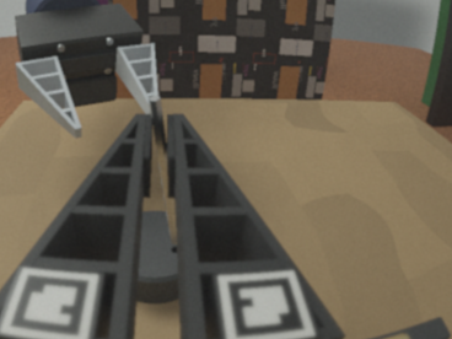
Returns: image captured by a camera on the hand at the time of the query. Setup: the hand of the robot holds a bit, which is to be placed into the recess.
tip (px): (175, 241)
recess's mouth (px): (175, 249)
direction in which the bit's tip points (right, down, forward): [0.14, 0.89, 0.44]
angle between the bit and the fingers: 90 deg
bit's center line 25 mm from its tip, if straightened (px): (177, 201)
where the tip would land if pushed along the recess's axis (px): (174, 256)
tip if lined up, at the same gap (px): (176, 234)

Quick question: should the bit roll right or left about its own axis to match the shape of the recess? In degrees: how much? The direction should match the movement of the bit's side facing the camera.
Unclear from this view: probably between 9 deg left and 35 deg right. A closer look or another angle would help.

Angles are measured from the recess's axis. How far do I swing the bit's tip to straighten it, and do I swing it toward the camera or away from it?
2°, toward the camera

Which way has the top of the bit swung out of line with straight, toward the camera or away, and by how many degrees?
Toward the camera, 2°

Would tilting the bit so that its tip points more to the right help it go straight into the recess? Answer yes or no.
no

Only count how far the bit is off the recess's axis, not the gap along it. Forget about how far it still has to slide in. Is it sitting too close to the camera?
Yes

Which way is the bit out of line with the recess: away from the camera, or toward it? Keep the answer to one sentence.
It is out of line toward the camera.
